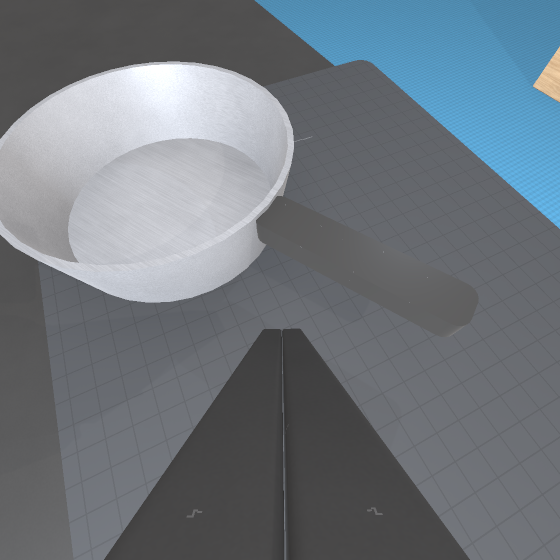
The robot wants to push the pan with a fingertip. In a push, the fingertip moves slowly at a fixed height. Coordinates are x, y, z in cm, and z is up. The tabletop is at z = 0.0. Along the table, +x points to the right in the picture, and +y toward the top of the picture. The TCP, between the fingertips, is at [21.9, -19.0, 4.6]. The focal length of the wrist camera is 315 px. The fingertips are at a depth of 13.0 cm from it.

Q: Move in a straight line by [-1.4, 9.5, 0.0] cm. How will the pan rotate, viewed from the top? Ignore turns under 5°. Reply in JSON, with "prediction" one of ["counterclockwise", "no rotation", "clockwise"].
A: {"prediction": "counterclockwise"}

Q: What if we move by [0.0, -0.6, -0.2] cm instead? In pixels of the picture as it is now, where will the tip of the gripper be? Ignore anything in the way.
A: [282, 355]

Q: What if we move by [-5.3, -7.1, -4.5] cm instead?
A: [160, 532]

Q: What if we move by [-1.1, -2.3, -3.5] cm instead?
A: [258, 410]

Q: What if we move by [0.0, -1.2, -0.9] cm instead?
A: [282, 375]

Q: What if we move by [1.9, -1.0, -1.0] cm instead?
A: [327, 370]

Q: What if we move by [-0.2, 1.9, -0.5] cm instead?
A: [276, 303]

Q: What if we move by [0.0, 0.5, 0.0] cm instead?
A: [282, 328]
